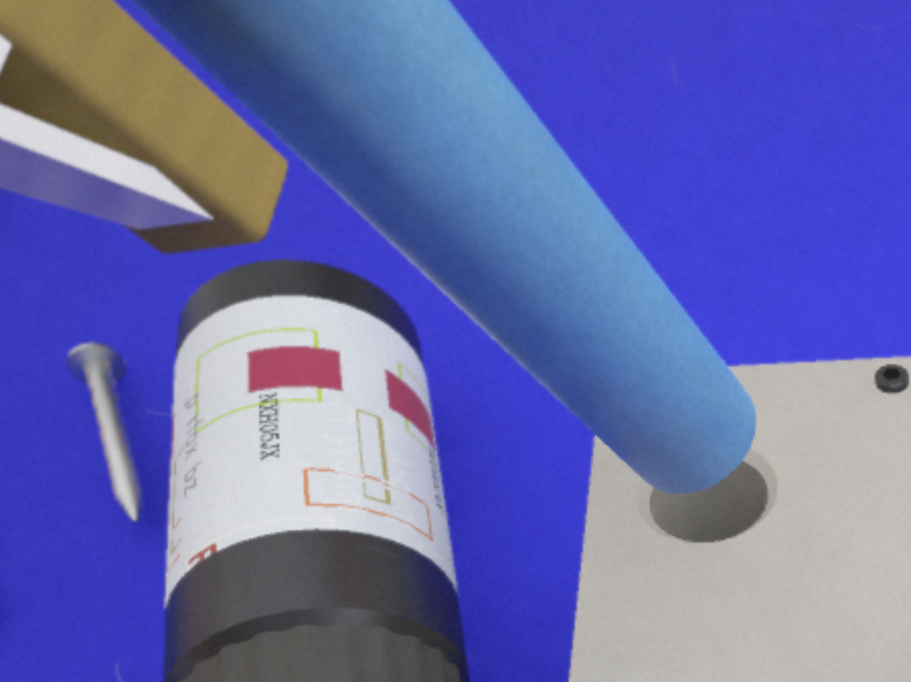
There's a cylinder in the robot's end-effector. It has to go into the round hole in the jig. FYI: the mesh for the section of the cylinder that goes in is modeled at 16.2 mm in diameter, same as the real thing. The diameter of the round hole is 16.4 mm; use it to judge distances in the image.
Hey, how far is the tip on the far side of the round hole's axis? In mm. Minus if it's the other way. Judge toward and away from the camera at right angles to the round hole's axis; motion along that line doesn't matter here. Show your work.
Tip at (696, 437), round hole at (707, 490)
Gap along the axis ≈ 19.4 mm
Pushed straight in, it lands at (719, 540)
Its miss has a component of 51.4 px to the near side
Scale that way ≈ 5.47 px/mm
Offset = 51.4 / 5.47 = 9.4 mm
Answer: -9.4
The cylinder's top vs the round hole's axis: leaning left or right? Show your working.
Tip at (696, 437)
50 mm back along its center line: (421, 132)
If it were straight, that would be at (605, 14)
The difference has a component of 203.2 px left
At about 12.67 px/mm, that's 203.2 / 12.67 = 16.0 mm
Its top leans asin(16.0 / 50) = 19° that way, so its tip points right
Answer: left
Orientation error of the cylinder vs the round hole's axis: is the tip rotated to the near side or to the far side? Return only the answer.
far side
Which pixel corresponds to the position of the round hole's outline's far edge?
(698, 449)
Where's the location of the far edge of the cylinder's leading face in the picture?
(683, 391)
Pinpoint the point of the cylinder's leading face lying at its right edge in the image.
(750, 416)
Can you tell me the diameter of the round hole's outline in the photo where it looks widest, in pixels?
120 px
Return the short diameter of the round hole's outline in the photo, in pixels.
86 px
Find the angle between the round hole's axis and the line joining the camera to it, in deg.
43 degrees
